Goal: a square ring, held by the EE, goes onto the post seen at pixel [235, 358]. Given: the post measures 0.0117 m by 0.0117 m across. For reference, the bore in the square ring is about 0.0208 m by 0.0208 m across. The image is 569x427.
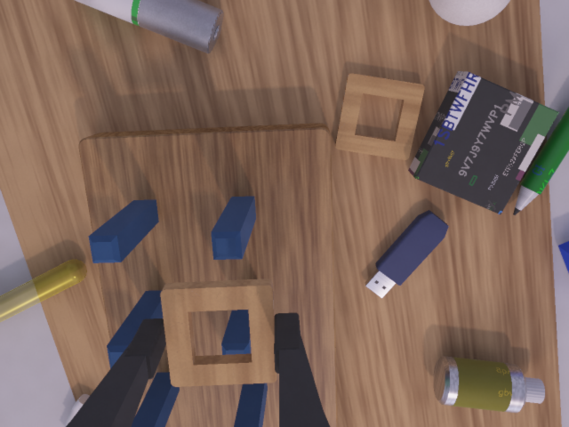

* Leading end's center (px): (222, 329)
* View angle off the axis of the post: 33°
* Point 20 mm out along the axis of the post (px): (228, 387)
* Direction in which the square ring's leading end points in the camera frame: [-0.01, -0.28, 0.96]
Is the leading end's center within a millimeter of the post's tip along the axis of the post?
No
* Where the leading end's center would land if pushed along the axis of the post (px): (232, 298)
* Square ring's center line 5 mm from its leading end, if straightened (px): (219, 336)
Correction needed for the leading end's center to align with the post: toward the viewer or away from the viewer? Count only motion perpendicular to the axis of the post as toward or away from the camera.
Away
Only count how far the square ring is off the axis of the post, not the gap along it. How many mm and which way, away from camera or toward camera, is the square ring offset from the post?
26.4 mm toward the camera.
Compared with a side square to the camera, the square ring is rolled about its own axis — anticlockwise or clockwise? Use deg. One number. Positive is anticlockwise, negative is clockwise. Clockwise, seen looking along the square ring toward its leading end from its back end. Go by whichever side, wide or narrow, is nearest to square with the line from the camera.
15
